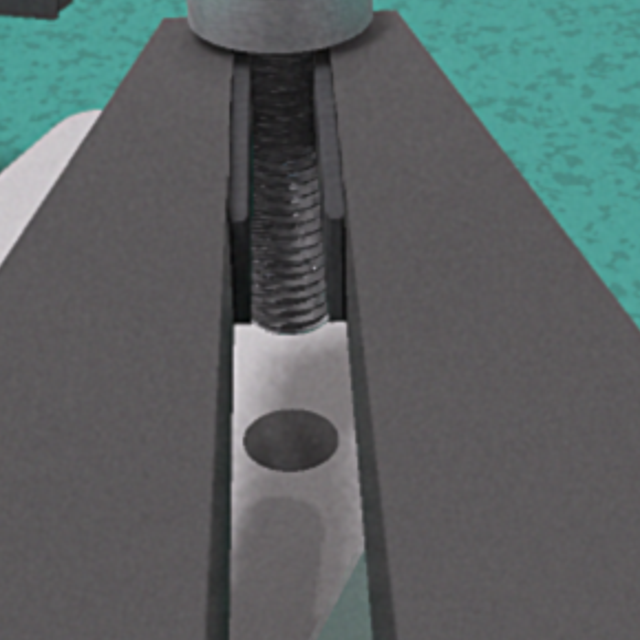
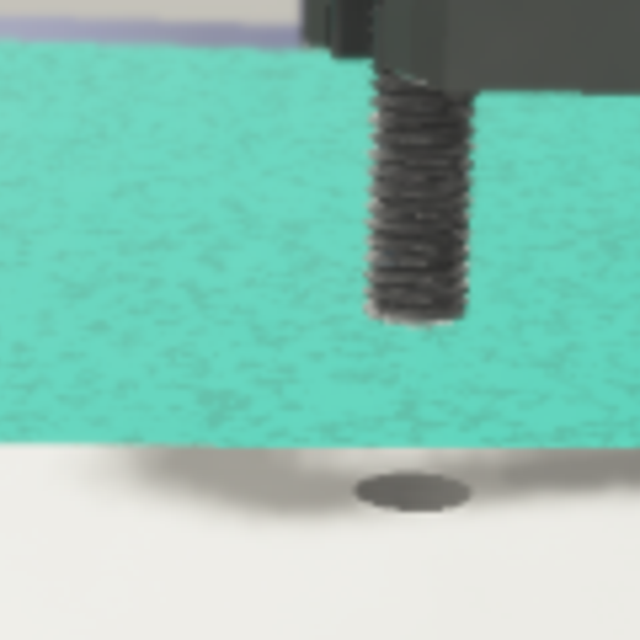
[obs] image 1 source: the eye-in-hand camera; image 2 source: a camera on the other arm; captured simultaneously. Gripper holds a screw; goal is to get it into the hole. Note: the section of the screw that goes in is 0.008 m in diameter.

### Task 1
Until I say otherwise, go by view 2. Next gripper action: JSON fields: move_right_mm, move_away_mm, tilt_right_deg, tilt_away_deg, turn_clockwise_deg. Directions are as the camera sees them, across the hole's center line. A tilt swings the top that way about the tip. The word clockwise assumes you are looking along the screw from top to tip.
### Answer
{"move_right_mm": 0.4, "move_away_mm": -0.1, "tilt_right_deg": 0, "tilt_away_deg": 0, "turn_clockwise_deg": 0}
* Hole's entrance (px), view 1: [290, 439]
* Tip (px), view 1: [289, 311]
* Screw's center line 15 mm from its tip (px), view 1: [285, 164]
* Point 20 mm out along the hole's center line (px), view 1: [284, 255]
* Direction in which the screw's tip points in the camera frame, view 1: [0.03, 0.92, 0.39]
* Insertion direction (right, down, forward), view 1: [0.03, 0.92, 0.40]
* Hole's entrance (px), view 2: [413, 491]
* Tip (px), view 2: [415, 313]
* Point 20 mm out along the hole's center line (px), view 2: [423, 233]
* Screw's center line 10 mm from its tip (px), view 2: [420, 179]
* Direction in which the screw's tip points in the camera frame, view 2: [0.00, 0.94, 0.35]
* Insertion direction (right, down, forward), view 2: [0.00, 0.94, 0.35]
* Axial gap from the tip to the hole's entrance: 13.9 mm
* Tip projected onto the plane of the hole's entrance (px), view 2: [408, 491]
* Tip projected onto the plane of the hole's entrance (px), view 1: [294, 437]
